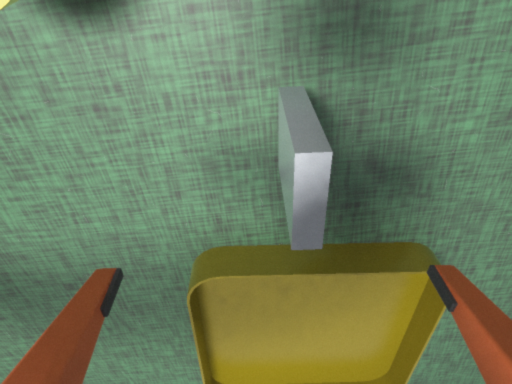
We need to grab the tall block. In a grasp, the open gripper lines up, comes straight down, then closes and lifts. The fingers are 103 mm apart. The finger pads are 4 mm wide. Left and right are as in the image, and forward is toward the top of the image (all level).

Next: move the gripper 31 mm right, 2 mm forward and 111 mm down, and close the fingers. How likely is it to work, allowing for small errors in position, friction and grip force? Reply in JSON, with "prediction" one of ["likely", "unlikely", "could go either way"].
{"prediction": "likely"}
